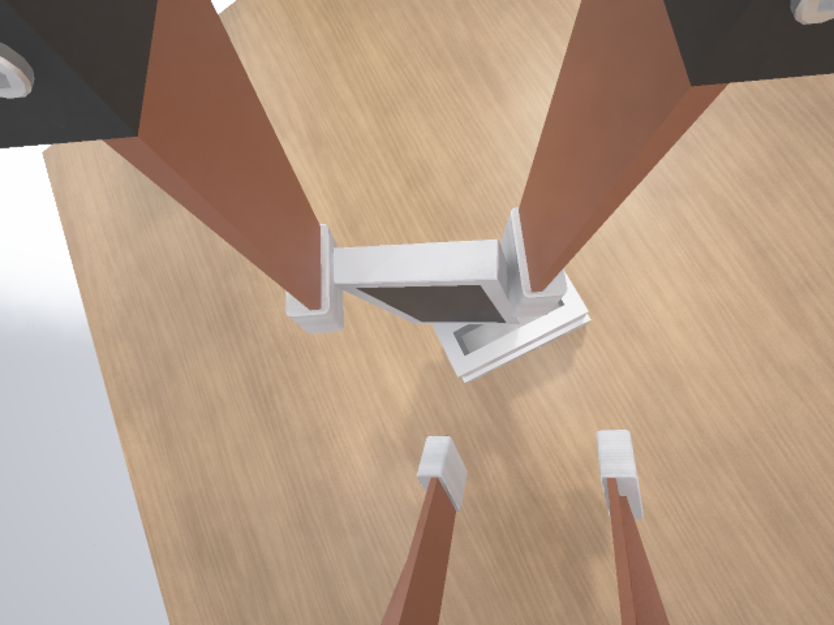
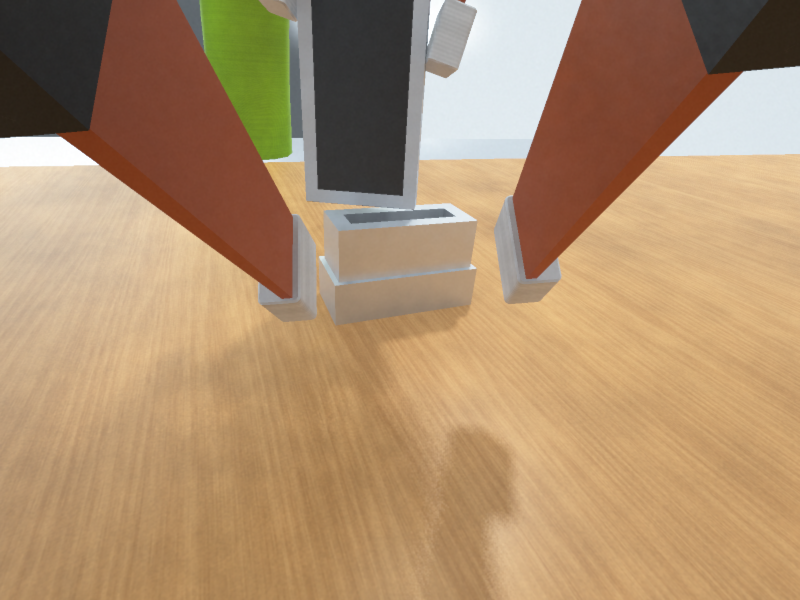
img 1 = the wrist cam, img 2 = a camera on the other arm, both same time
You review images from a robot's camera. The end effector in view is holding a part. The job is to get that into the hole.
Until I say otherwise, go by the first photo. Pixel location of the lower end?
[466, 312]
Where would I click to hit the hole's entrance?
[506, 319]
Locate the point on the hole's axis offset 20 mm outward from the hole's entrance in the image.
[502, 312]
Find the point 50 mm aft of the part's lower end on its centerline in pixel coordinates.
[433, 283]
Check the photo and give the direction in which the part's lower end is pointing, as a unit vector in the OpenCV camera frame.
[0.30, 0.17, 0.94]
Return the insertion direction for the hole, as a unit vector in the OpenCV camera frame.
[0.28, 0.13, 0.95]
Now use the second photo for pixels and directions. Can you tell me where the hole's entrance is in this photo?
[400, 215]
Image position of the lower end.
[362, 202]
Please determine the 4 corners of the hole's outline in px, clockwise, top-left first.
[343, 214], [443, 208], [456, 216], [350, 223]
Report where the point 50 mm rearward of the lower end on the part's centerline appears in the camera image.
[363, 55]
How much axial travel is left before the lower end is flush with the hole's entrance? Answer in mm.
2.9 mm
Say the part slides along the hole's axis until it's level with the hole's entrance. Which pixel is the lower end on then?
[362, 209]
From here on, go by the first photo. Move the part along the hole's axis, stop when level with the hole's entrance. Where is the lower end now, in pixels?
[467, 313]
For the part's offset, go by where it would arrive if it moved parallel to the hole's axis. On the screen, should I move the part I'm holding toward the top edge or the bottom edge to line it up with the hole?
bottom
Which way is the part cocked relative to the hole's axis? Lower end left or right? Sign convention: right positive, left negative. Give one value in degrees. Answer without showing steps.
+1
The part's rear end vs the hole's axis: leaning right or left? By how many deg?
left, 1°
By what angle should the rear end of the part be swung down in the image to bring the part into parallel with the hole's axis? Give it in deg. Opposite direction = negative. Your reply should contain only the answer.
+2
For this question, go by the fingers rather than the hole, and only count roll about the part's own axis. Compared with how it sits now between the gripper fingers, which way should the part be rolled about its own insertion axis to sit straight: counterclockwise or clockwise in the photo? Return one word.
counterclockwise
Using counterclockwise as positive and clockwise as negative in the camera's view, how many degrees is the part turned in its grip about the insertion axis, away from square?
-7°
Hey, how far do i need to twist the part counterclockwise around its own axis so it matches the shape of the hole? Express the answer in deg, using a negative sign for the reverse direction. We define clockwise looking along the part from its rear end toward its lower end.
+28
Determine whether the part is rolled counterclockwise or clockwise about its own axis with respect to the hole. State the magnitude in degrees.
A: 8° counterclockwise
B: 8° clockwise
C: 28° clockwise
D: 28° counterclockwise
C
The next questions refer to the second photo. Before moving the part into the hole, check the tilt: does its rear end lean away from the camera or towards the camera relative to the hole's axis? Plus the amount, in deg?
away, 2°
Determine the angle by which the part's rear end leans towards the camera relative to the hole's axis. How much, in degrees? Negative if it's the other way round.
-2
